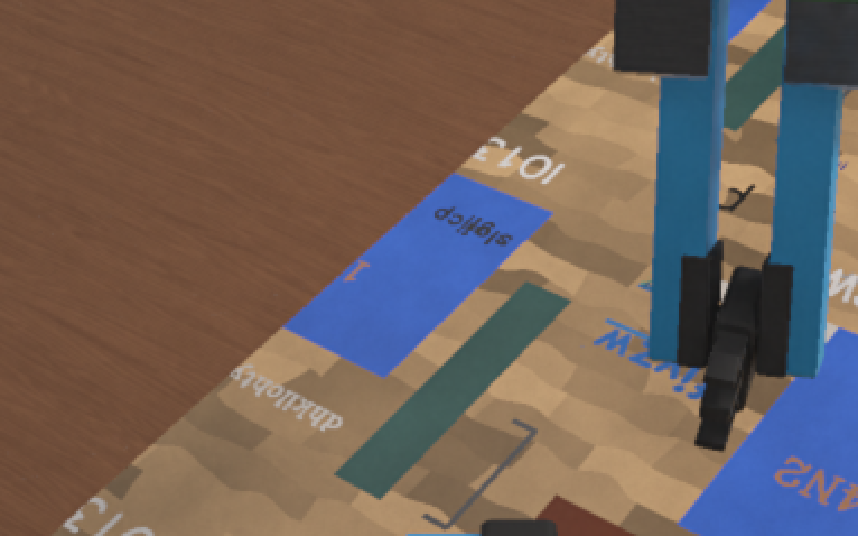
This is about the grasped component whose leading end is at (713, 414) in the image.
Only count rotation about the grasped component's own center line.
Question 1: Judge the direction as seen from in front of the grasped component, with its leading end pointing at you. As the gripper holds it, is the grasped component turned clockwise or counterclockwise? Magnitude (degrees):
7° clockwise
